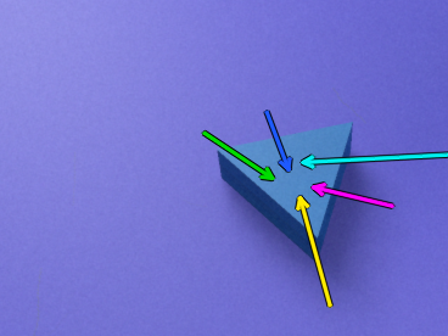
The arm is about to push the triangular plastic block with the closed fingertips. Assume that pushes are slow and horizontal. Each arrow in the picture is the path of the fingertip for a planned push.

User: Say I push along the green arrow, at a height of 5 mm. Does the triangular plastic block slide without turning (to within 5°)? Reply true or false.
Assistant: false
